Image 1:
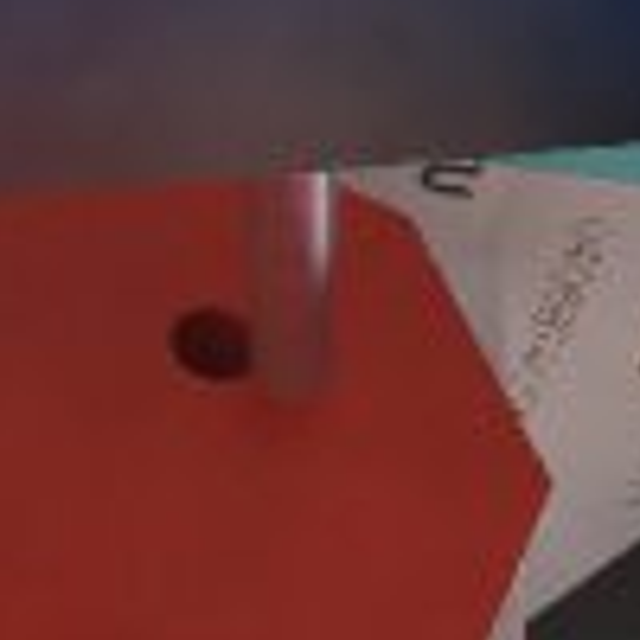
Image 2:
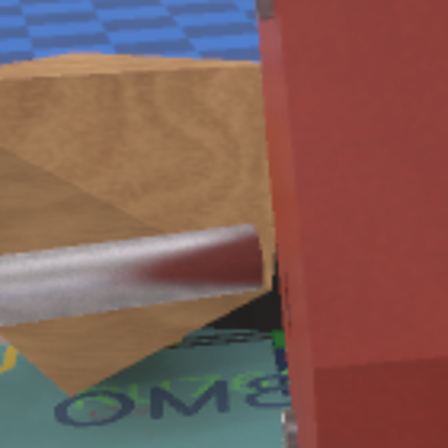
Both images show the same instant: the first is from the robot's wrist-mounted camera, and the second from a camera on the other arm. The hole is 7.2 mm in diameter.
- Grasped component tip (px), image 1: (292, 368)
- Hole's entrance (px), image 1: (215, 343)
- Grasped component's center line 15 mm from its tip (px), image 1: (291, 241)
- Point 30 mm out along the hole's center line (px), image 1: (290, 78)
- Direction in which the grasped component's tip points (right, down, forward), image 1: [0.00, 0.67, 0.74]
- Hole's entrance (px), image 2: (287, 305)
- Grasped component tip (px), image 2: (255, 256)
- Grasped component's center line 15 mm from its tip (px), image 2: (101, 277)
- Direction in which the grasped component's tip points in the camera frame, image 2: [0.91, -0.15, 0.39]
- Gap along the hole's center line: 2.6 mm
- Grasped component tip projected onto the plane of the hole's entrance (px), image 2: (281, 254)
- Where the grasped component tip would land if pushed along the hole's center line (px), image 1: (286, 388)
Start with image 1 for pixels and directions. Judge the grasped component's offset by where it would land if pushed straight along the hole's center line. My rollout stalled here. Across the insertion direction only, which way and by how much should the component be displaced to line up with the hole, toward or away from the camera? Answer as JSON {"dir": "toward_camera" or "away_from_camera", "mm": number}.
{"dir": "away_from_camera", "mm": 2.2}
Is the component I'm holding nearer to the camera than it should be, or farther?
It's nearer than it should be.
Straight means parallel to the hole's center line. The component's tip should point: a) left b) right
a
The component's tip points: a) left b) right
b
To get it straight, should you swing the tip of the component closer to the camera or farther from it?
closer
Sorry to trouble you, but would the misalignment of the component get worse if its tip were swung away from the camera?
Yes
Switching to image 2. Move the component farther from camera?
No
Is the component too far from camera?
Yes
